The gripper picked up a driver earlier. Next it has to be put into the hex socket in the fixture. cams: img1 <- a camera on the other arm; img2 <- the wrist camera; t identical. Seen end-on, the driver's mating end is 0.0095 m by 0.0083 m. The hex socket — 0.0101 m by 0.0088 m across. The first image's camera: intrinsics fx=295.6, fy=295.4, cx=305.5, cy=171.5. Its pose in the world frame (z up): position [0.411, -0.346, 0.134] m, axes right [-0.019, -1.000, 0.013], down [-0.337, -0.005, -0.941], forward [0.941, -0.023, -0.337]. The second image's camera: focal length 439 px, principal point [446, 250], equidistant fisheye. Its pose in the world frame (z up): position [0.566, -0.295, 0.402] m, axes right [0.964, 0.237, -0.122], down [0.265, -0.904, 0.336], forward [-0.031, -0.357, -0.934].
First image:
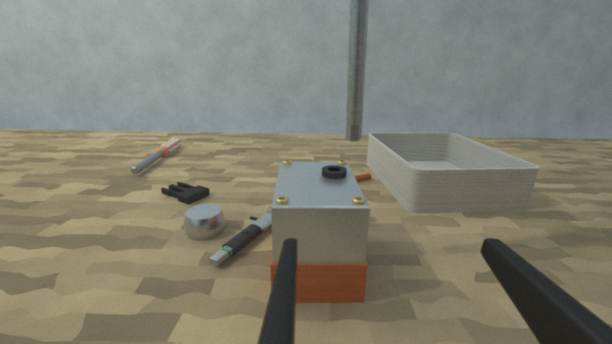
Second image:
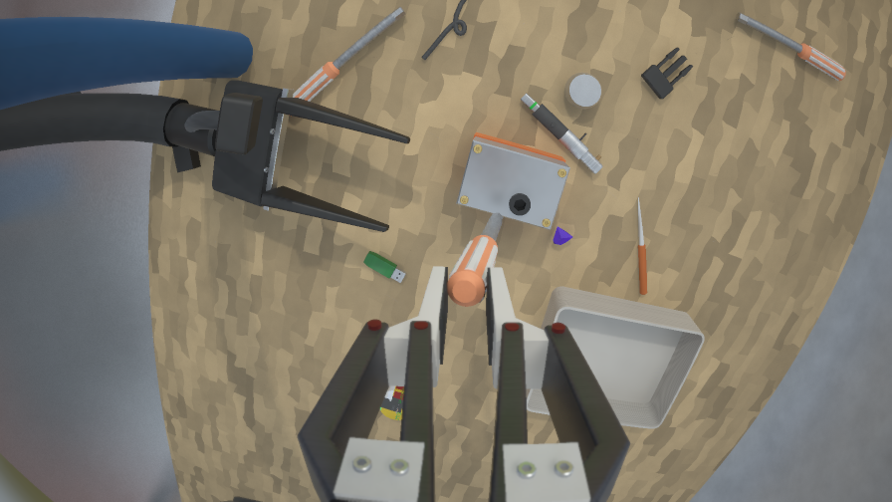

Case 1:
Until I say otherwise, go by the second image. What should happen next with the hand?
Swing the driver's tail end 5° right and 4° down in the image, pivoting on its tip. Turn it 3° counterclockwise, as seen from its tail end. Shift the driver 17.6 mm right and 4.6 mm up in the image. Then guide it straight in.
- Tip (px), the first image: [353, 139]
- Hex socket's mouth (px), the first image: [334, 169]
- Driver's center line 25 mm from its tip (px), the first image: [355, 97]
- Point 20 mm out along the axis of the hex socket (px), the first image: [335, 140]
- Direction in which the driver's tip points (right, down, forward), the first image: [0.03, 0.91, 0.42]
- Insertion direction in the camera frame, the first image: [-0.01, 0.94, 0.34]
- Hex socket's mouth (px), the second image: [519, 205]
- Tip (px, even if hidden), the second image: [496, 218]
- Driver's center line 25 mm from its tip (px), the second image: [493, 225]
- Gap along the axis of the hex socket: 24.6 mm
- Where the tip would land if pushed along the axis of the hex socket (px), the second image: [497, 209]
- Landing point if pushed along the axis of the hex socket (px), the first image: [350, 177]
